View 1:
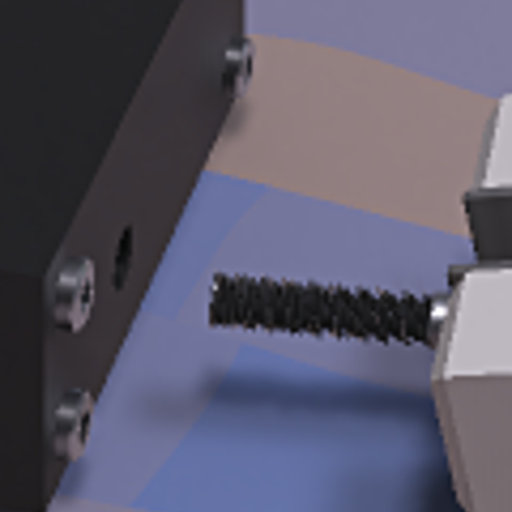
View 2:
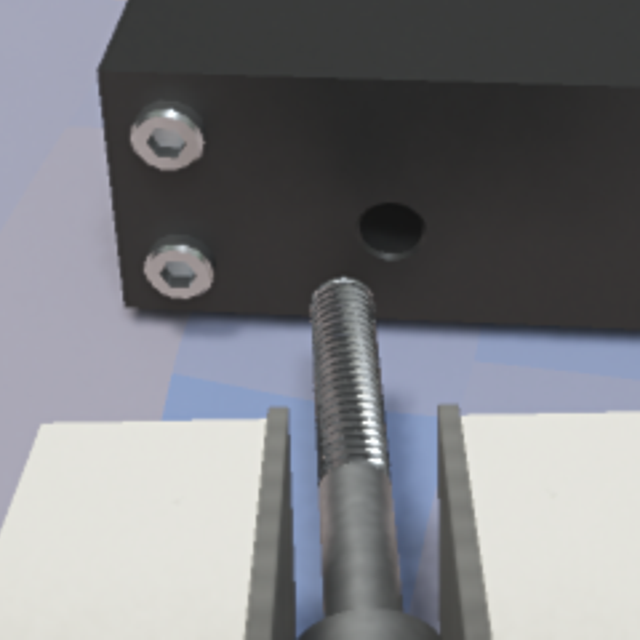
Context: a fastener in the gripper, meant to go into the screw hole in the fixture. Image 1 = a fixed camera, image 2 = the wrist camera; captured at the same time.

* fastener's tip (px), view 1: (212, 299)
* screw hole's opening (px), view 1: (123, 258)
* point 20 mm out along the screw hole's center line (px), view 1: (352, 297)
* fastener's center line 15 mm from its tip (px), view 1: (390, 316)
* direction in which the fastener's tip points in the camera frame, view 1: [-0.99, -0.09, 0.06]
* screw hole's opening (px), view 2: (391, 231)
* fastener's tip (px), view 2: (342, 300)
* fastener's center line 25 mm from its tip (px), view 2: (360, 570)
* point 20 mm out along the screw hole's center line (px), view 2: (377, 408)
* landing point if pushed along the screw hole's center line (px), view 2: (350, 230)
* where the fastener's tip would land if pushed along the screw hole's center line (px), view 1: (112, 281)

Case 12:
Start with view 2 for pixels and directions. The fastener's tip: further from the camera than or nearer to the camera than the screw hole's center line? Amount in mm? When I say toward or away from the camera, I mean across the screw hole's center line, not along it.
0 mm

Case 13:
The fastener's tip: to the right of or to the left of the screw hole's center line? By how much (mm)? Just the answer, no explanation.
left, 3 mm

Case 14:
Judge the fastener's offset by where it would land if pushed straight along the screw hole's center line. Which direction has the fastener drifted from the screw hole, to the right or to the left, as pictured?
It has drifted to the left.

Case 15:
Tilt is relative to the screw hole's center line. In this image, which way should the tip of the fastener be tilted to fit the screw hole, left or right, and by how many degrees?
Right, 7 degrees

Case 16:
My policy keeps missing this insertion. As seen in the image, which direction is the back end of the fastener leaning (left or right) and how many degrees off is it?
Right, 7 degrees

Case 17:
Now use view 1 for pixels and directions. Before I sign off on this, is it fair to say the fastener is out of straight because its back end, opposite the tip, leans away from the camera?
Yes
